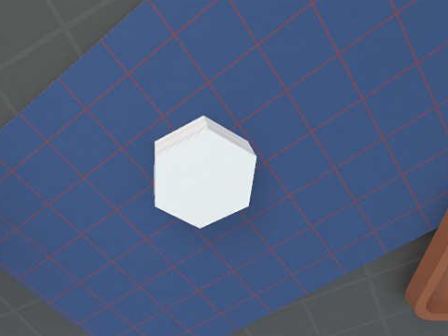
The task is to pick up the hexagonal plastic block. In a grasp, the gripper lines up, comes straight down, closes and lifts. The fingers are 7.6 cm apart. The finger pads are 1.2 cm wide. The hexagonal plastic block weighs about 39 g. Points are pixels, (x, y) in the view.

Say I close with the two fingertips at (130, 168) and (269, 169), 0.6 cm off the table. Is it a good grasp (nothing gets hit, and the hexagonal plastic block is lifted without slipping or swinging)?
Yes.
